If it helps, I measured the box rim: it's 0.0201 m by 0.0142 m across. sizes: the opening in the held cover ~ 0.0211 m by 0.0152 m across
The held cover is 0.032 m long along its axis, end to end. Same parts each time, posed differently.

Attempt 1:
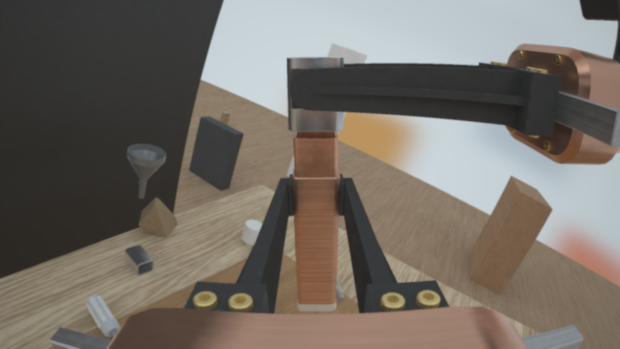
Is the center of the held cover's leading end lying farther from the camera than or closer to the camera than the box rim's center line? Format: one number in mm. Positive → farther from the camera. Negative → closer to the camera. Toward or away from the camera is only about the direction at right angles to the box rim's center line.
0.0
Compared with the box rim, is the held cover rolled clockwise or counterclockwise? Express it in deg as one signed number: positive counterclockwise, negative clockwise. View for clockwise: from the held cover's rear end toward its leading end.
0
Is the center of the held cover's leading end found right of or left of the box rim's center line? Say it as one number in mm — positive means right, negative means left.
0.0
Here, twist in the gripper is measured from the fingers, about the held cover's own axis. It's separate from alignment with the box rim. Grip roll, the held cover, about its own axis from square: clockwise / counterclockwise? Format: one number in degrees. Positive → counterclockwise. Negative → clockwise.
0
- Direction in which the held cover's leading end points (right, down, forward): [0.01, 0.93, 0.38]
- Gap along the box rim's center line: 3.8 mm

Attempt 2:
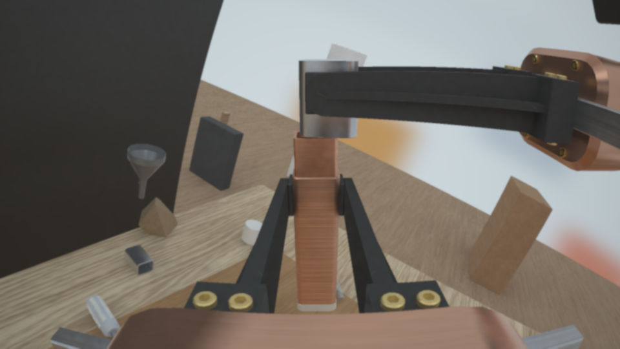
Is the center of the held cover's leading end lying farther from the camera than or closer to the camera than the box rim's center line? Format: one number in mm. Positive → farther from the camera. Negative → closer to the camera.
-6.7
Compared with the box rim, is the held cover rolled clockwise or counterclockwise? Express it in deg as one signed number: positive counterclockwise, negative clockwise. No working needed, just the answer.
-7
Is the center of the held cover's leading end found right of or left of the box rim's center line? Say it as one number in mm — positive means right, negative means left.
6.0
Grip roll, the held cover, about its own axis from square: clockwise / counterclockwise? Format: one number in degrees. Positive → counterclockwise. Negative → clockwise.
-7
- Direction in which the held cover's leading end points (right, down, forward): [0.01, 0.93, 0.38]
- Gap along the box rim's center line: 2.8 mm

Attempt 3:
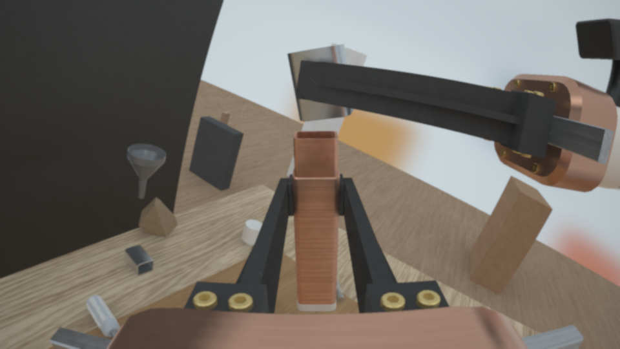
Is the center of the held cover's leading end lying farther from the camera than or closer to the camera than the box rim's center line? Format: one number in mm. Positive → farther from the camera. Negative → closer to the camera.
6.8
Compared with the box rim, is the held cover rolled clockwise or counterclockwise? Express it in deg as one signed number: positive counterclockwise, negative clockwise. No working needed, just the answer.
-14
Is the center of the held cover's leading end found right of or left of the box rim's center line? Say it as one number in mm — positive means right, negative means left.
5.5
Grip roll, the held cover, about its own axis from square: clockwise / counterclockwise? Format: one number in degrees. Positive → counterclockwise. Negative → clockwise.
-15
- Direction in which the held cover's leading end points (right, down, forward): [0.17, 0.91, 0.38]
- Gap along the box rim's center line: 8.1 mm

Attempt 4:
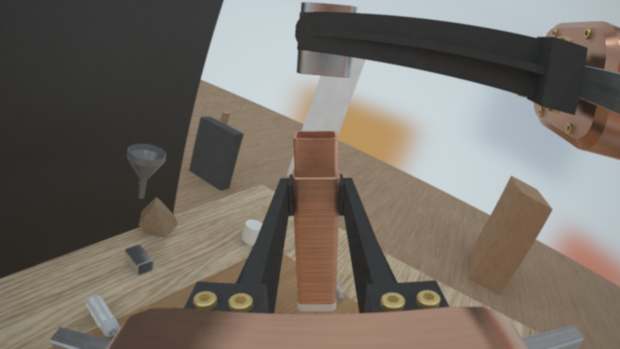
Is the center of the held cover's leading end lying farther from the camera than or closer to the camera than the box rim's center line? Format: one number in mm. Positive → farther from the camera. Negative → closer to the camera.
6.4
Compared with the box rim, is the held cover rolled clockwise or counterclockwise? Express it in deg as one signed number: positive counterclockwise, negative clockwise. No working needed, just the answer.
-2
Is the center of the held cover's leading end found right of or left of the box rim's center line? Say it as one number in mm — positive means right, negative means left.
3.8
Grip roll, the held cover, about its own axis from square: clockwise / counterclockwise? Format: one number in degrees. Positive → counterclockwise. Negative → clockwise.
11
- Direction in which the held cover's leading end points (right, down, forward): [-0.07, 0.91, 0.41]
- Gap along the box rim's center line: 27.7 mm

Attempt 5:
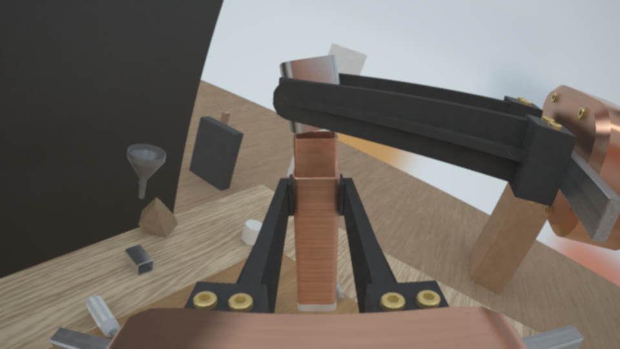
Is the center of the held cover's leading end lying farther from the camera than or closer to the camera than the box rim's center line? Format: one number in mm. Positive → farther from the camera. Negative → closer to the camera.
1.9
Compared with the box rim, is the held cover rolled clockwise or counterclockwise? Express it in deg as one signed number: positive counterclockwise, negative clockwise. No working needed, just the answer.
12
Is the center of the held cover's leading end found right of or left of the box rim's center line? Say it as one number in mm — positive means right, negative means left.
0.9
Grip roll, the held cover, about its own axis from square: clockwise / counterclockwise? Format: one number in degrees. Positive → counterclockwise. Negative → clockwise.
32
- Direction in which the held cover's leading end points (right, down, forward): [0.16, 0.95, 0.27]
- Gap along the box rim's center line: 2.9 mm

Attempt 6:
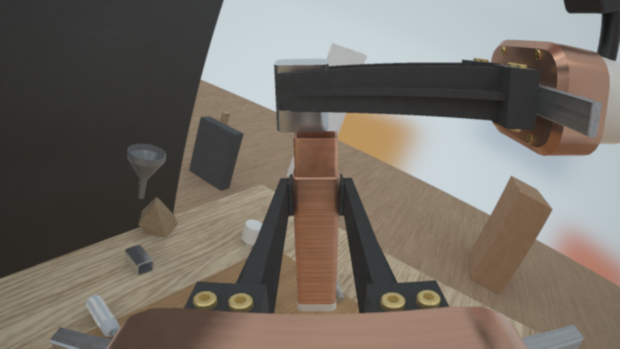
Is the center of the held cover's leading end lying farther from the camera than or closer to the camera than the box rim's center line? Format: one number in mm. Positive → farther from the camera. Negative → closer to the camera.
10.6
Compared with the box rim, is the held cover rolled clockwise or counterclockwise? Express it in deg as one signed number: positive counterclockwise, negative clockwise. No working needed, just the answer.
0
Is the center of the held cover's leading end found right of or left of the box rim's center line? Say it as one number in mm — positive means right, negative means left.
-6.1
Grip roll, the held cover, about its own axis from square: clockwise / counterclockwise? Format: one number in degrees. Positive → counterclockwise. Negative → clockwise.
0
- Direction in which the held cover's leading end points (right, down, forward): [0.01, 0.88, 0.48]
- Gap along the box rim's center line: 1.7 mm

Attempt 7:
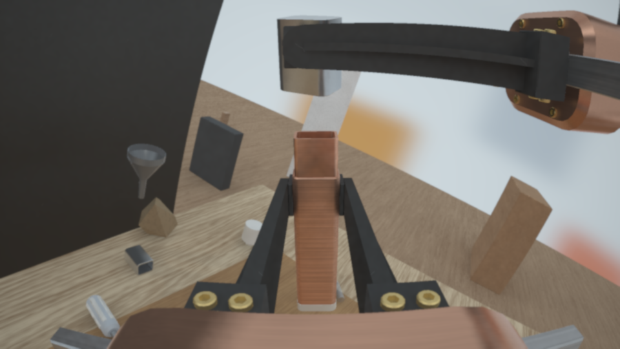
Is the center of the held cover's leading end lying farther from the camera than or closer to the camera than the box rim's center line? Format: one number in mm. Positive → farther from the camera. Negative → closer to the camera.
0.1
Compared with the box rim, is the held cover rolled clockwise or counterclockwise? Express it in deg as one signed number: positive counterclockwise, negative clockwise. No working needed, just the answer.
-29
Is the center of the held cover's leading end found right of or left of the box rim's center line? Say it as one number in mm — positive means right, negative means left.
-2.1
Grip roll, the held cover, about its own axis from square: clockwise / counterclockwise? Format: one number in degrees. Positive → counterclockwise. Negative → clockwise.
-29
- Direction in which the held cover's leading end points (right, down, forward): [0.02, 0.85, 0.53]
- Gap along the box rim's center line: 21.6 mm

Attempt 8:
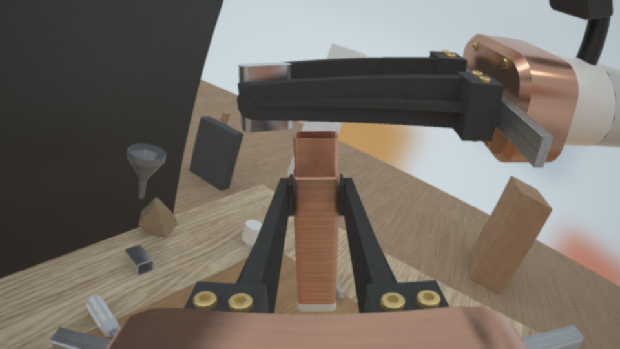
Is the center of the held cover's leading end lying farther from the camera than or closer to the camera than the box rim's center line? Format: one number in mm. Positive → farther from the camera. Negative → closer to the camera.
17.0
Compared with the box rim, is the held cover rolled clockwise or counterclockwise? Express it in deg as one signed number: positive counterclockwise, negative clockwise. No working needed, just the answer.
18
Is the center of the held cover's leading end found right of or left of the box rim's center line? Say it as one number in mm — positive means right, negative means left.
-24.0
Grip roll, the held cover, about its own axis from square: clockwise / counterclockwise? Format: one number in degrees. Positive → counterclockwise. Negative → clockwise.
18
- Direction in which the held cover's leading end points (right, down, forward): [-0.01, 0.92, 0.40]
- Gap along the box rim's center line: 0.5 mm
